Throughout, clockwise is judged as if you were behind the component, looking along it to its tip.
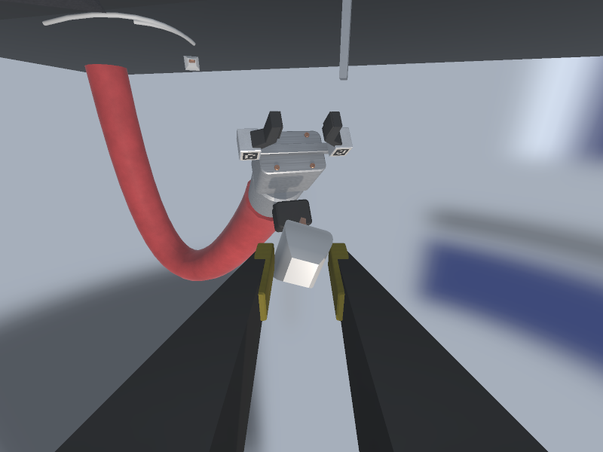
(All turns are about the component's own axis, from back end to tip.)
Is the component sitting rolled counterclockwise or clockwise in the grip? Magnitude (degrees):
Clockwise, 18°
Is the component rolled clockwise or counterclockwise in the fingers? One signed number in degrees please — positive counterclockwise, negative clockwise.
-18
